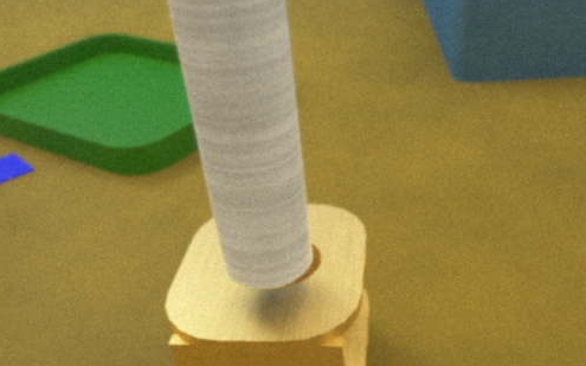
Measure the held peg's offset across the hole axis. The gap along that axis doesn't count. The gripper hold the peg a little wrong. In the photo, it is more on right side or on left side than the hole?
Left side

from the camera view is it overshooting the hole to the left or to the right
to the left

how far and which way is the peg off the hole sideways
2.8 mm left

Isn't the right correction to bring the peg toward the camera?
No

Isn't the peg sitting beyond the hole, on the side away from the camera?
No
